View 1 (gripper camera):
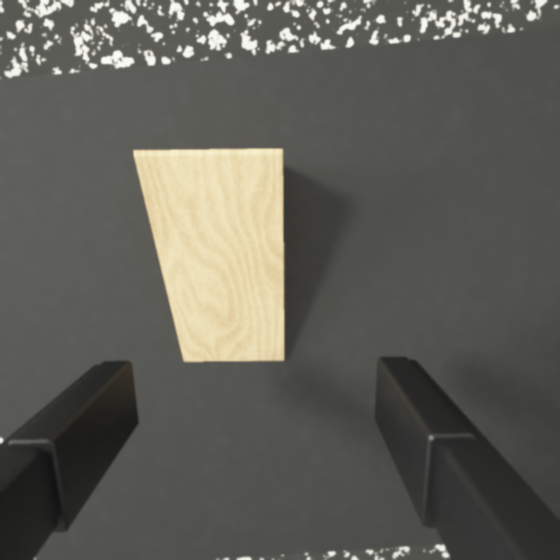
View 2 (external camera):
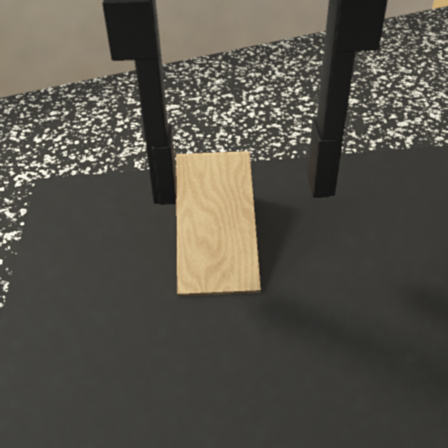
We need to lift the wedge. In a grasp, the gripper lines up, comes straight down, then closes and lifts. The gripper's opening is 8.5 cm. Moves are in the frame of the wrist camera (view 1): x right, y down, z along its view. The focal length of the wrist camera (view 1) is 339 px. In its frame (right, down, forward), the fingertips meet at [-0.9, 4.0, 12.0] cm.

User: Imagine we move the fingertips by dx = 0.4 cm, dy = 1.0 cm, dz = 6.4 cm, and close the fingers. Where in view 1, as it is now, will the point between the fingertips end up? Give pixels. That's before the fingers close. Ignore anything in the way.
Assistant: [272, 371]

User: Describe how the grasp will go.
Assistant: The fingers miss it, and close on air.

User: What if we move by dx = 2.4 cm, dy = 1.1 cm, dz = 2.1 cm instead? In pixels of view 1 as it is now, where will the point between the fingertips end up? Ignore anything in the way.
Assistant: [316, 402]

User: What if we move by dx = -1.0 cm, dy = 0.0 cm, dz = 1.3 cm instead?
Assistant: [231, 380]

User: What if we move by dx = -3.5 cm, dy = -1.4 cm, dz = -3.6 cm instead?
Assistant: [105, 381]

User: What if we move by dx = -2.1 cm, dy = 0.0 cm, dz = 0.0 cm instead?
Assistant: [197, 391]
